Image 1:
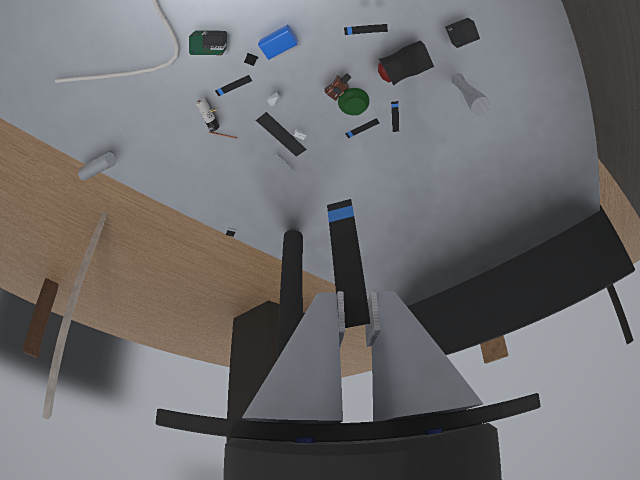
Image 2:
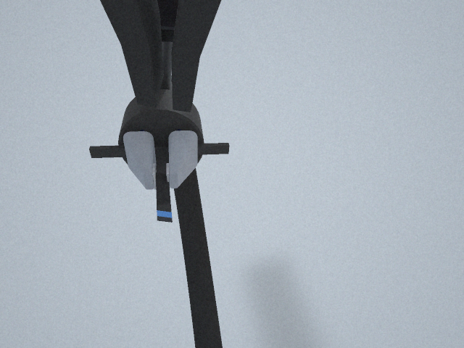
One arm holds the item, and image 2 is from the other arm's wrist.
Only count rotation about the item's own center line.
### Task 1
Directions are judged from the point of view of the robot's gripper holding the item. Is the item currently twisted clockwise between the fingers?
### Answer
No

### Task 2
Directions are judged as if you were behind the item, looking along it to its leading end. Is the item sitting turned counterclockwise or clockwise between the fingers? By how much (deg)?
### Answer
19° counterclockwise

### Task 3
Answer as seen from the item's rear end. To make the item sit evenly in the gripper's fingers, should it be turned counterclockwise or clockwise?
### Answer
Clockwise

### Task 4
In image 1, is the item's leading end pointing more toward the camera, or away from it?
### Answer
Away
